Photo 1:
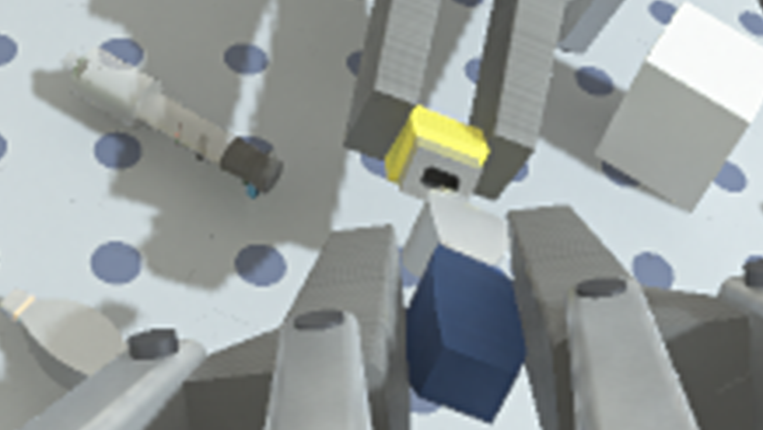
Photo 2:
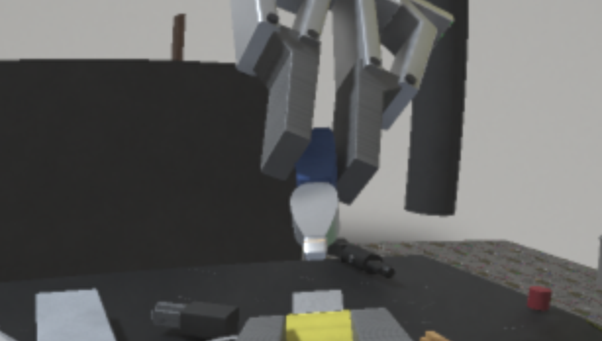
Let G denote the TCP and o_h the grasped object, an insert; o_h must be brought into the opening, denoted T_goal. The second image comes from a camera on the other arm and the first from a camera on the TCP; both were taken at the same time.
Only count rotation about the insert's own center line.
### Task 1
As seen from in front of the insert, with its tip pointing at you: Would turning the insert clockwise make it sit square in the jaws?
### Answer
Yes
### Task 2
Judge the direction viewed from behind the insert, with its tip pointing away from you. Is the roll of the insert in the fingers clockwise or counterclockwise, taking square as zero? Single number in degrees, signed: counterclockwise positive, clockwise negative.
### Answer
-31
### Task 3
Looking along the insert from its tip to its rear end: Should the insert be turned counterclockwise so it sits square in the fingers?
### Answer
No
